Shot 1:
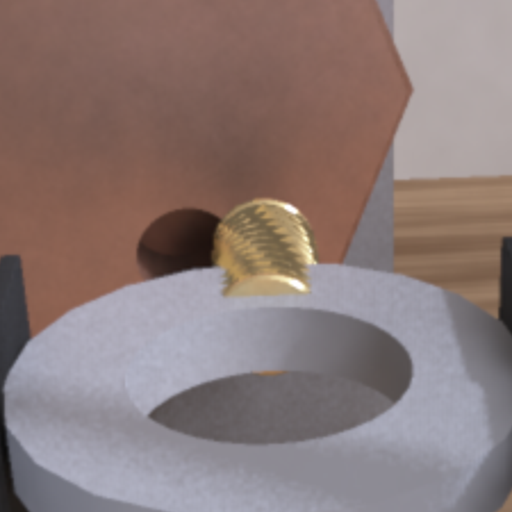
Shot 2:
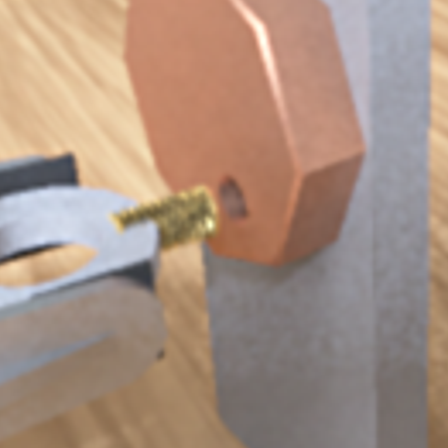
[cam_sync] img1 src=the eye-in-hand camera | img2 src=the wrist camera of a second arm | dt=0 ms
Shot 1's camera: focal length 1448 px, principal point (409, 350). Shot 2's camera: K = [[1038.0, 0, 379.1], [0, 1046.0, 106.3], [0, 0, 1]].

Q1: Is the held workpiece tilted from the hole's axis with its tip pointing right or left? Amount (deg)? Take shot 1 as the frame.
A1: 7° right

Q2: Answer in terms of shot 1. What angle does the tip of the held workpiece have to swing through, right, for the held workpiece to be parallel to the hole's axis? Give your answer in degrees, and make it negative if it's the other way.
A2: -7

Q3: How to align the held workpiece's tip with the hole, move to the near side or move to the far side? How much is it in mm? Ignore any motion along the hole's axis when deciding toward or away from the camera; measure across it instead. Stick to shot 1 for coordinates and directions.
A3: 2 mm to the far side

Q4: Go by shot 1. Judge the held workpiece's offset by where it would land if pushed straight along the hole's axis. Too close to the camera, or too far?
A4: Too close.
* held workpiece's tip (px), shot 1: (264, 245)
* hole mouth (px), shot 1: (187, 256)
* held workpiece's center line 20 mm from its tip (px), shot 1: (269, 340)
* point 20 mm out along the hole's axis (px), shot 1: (211, 343)
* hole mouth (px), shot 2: (232, 200)
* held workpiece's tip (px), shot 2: (209, 210)
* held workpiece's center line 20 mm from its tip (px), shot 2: (101, 244)
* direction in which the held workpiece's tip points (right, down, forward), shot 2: [0.86, -0.24, 0.46]
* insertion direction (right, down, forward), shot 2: [0.78, -0.28, 0.56]
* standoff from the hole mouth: 9 mm
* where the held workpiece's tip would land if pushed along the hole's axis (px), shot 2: (250, 195)
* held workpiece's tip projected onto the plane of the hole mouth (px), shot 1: (251, 212)

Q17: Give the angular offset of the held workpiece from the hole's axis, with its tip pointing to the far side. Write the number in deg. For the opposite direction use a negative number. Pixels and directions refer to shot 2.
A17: -7

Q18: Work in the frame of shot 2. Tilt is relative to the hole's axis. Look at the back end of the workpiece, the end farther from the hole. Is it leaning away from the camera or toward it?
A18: Away

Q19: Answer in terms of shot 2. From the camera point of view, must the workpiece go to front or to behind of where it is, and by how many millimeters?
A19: To behind, 8 mm

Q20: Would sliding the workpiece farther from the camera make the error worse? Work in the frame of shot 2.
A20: No

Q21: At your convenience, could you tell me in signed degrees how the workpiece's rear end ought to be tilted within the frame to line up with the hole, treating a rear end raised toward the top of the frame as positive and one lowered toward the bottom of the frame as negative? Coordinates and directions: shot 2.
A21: -4°

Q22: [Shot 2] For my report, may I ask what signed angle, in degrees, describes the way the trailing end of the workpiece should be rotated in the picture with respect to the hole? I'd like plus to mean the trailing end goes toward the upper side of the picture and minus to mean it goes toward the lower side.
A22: -4°
